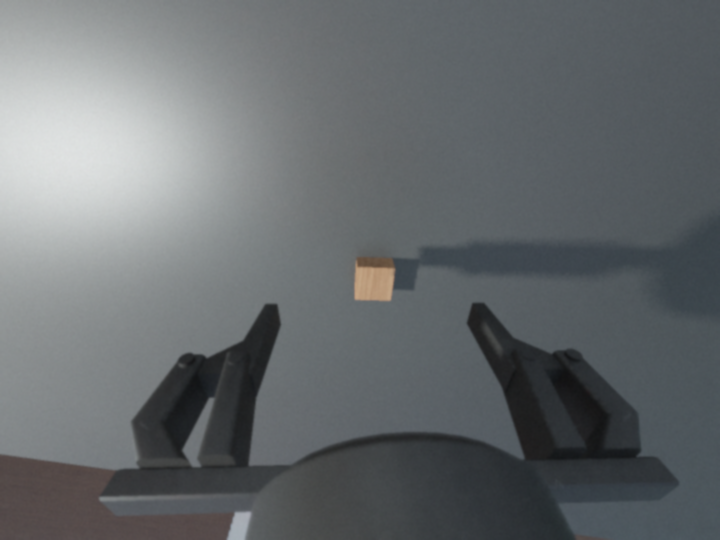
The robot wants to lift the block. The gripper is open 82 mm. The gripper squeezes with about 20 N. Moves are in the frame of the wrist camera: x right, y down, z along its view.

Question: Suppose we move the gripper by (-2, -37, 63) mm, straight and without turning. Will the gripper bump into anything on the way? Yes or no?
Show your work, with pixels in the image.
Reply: Path of the gripper's tip: (375, 314) to (367, 243)
Height above the table: 58 mm to -14 mm
After 59 mm, a finger hits the table at (432, 260).
Answer: Yes
